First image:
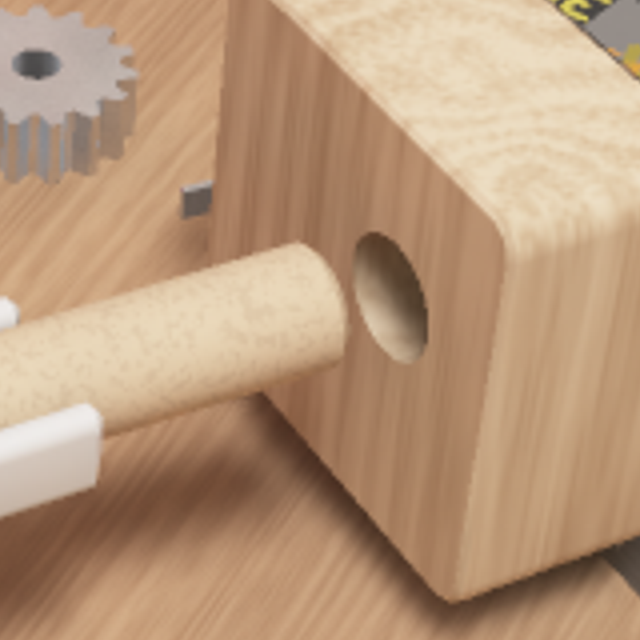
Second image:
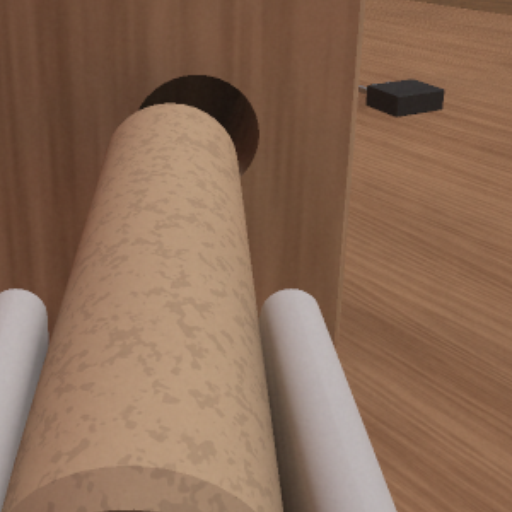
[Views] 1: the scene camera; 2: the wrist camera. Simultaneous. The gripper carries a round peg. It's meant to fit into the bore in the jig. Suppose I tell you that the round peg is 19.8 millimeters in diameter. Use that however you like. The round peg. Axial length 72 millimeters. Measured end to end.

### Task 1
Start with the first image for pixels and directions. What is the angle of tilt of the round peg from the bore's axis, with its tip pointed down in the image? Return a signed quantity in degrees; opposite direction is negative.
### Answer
1

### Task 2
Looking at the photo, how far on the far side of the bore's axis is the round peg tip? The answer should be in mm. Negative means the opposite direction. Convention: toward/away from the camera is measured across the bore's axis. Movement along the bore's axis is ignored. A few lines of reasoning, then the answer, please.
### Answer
The first image: tip at (322, 302), bore at (390, 297)
The second image: tip at (171, 162), bore at (195, 136)
Let g be the gap along the axis, d the offset away from the first image's camera, and s the offset downward in the first image
s ≈ -2.4 mm
In the first image it looks 9.8 mm out along the axis: 0.88 g + 0.47 d = 9.8
In the second image it looks -4.2 mm across the axis (right is positive): -0.8 d + 0.6 s = -4.2
Solving: g = 9.3 mm, d = 3.4 mm
Answer: 3.4

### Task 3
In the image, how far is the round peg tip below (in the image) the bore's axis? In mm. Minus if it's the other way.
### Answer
-2.4

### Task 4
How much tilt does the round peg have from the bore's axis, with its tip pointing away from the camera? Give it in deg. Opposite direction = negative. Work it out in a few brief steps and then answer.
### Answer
Tip at (322, 302)
50 mm back along its center line: (20, 394)
If it were straight, that would be at (28, 397)
The difference has a component of 7.5 px away from the camera
At about 2.48 px/mm, that's 7.5 / 2.48 = 3.0 mm
Its back end leans asin(3.0 / 50) = 3° that way, so its tip points toward the camera
Answer: -3

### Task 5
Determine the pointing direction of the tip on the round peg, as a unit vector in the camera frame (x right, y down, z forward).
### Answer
[0.93, -0.25, 0.28]

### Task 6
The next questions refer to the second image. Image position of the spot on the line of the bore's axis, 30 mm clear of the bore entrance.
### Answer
(208, 214)

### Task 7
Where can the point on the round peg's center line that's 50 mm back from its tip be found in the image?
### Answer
(154, 376)

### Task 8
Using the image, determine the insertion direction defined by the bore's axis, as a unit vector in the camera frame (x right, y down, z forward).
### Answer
[0.00, -0.33, 0.95]

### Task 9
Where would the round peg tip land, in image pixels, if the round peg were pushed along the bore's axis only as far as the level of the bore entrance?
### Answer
(170, 141)

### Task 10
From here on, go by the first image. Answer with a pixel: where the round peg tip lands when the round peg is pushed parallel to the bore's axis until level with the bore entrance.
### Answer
(374, 285)

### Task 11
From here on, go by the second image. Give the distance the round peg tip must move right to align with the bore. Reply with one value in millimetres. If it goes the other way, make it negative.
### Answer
4.2

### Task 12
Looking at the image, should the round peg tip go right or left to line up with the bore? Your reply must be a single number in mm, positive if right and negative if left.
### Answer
4.2

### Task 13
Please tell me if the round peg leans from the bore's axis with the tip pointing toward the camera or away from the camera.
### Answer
Toward

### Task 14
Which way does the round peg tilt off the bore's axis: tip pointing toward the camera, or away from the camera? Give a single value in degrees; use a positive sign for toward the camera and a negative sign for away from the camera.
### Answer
2
